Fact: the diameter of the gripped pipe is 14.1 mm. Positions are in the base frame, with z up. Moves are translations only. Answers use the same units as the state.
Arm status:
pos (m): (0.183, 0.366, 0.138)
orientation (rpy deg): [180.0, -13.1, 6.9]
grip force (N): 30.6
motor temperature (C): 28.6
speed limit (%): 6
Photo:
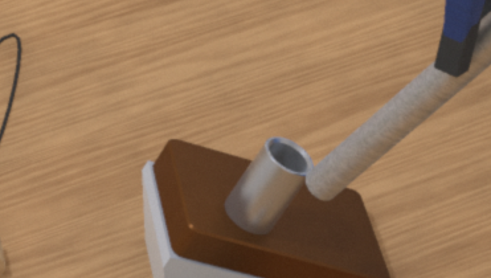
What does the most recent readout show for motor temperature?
28.6 C
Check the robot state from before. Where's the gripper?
(0.183, 0.366, 0.138)
